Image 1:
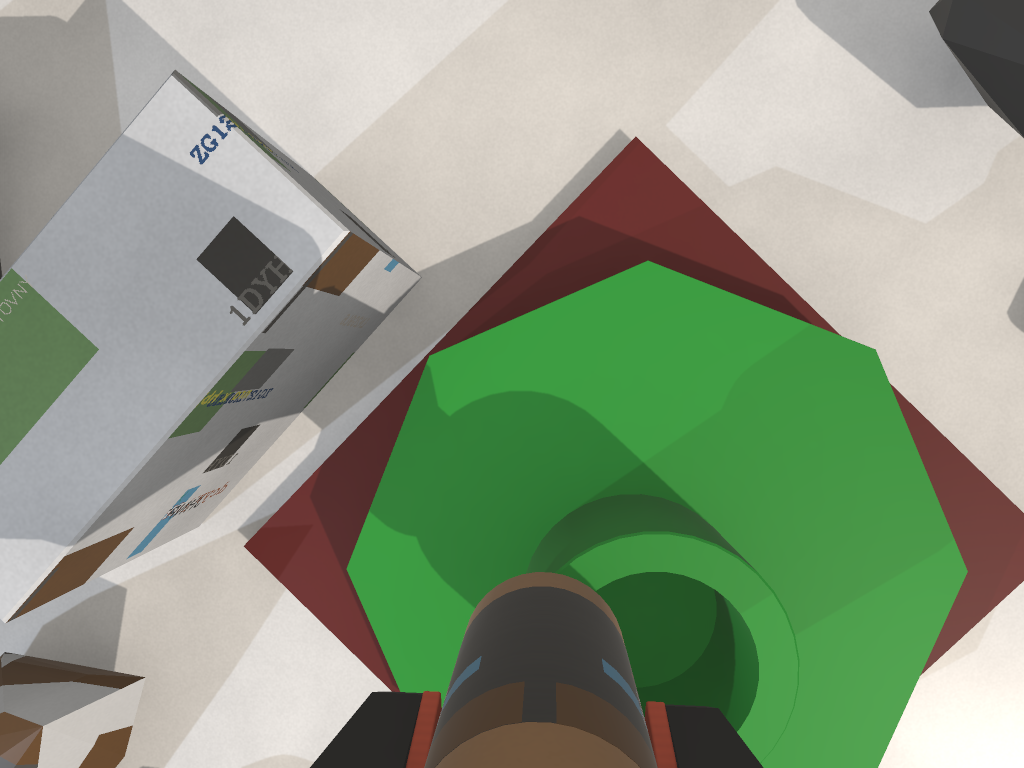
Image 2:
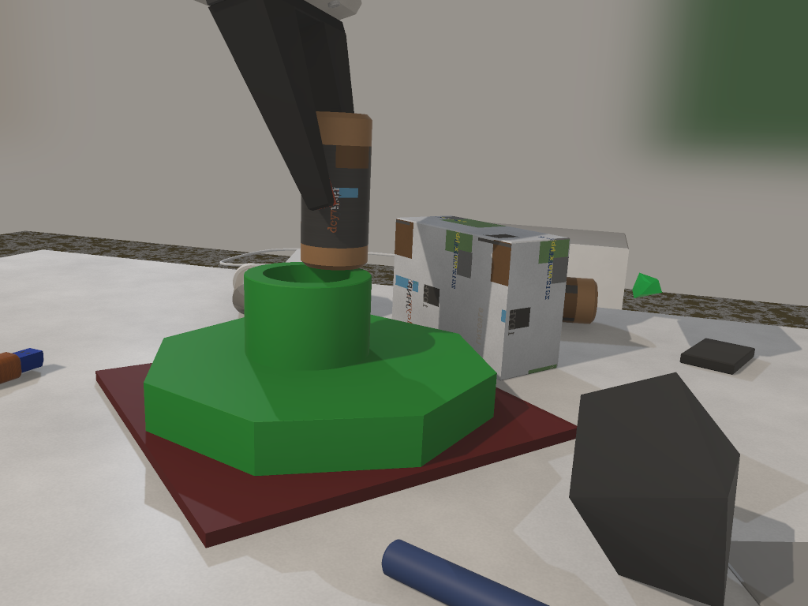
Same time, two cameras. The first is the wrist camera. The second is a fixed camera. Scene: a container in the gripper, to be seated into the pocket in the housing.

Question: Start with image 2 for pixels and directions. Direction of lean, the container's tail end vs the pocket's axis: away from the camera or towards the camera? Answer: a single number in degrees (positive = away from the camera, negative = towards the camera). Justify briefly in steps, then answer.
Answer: If it were straight, the container would be seen about 79° from end-on
It's seen about 80° from end-on
Its tail end leans 80 - 79 = 1° away from the camera, so its leading end points towards the camera
So: +1

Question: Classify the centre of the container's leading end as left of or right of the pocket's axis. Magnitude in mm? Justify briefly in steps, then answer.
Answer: Leading end at (334, 264), pocket at (308, 273)
Gap along the axis ≈ 0.3 mm
Pushed straight in, it lands at (334, 265)
Its miss has a component of 25.2 px right
Scale that way ≈ 2.51 px/mm
Offset = 25.2 / 2.51 = 10.0 mm
So: Right, 10.0 mm

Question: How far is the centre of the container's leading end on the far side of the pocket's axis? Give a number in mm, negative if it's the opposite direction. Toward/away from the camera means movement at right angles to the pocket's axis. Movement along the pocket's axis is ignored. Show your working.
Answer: Image 2: leading end at (334, 264), pocket at (308, 273)
Image 1: leading end at (543, 645), pocket at (656, 670)
Let g be the gap along the axis, d the offset away from image 2's camera, and s the offset to the right in image 2
s ≈ 10.0 mm
In image 2 it looks 3.7 mm out along the axis: 0.98 g + 0.2 d = 3.7
In image 1 it looks -17.2 mm across the axis (right is positive): -1.0 d + 0.03 s = -17.2
Solving: g = 0.2 mm, d = 17.5 mm
So: +17.5
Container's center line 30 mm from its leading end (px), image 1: (541, 746)
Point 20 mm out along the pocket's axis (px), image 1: (680, 736)
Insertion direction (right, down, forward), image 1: [0.06, -0.05, 1.00]
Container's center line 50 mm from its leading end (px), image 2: (337, 141)
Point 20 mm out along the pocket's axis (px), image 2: (309, 221)
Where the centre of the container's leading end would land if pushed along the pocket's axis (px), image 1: (543, 645)
